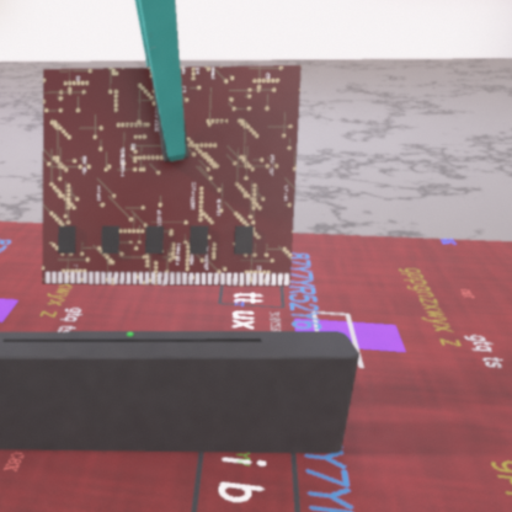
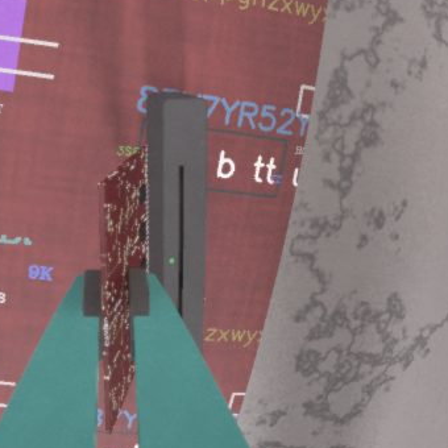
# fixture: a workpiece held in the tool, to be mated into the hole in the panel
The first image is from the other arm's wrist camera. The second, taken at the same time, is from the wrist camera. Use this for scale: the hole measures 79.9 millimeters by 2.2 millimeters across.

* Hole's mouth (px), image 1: (130, 340)
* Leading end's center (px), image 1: (164, 285)
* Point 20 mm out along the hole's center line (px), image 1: (131, 280)
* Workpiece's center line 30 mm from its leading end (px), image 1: (166, 190)
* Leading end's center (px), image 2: (146, 246)
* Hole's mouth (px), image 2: (180, 259)
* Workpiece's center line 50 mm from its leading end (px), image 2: (118, 297)
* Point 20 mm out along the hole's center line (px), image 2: (193, 277)
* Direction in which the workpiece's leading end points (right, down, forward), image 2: [0.23, -0.16, 0.96]
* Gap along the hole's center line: 11.6 mm
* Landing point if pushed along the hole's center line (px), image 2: (140, 237)
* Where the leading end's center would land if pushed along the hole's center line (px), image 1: (163, 317)
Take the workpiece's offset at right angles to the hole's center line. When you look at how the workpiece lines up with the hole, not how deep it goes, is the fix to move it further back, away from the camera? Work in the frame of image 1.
No
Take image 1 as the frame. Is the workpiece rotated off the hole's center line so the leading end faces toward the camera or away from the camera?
Toward
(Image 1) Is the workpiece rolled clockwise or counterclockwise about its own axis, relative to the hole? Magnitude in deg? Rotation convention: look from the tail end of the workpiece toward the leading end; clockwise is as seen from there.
0°
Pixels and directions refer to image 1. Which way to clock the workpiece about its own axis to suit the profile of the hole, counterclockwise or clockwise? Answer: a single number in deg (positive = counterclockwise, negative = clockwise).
0
